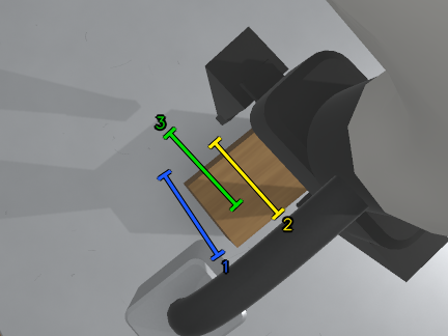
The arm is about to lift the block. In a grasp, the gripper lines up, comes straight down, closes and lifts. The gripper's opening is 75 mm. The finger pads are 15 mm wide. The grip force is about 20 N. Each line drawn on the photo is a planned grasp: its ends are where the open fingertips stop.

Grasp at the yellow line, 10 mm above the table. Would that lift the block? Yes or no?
Yes
